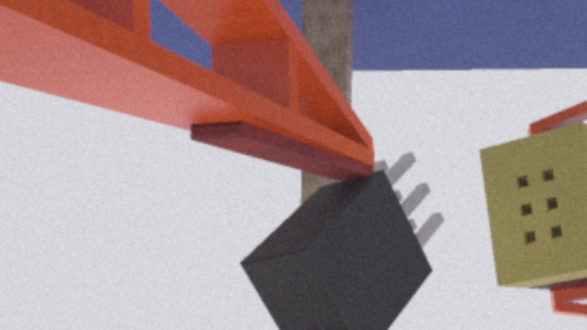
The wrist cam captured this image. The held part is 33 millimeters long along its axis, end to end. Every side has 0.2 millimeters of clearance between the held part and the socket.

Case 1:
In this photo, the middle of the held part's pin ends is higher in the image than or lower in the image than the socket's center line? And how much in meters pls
lower, 0.0025 m
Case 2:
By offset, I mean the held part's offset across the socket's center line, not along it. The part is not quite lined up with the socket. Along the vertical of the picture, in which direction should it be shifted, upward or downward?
Upward
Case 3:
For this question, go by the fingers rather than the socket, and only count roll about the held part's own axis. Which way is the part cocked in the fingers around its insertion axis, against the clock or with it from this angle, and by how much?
Against the clock, 9°
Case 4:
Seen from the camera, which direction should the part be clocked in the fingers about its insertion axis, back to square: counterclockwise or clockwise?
clockwise
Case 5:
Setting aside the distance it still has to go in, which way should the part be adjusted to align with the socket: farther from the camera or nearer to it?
Nearer
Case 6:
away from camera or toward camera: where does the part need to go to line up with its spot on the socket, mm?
toward camera, 5.9 mm
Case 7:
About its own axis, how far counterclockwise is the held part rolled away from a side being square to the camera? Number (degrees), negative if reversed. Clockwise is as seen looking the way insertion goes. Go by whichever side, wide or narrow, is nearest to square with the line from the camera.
-28
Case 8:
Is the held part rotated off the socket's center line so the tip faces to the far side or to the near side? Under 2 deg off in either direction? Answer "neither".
far side
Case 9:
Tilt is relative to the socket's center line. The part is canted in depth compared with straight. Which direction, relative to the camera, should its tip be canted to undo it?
Toward the camera
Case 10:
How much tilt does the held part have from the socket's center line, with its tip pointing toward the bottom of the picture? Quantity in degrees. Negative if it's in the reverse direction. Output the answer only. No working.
-32
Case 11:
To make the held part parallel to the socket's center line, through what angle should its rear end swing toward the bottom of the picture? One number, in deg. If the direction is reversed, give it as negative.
-32
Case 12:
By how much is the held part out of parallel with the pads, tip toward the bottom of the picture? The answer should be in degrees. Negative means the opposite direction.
-32
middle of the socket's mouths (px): (538, 206)
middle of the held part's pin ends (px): (410, 191)
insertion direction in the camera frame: [0.48, -0.01, 0.88]
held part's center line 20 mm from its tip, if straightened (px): (329, 172)
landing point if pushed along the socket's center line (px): (506, 212)
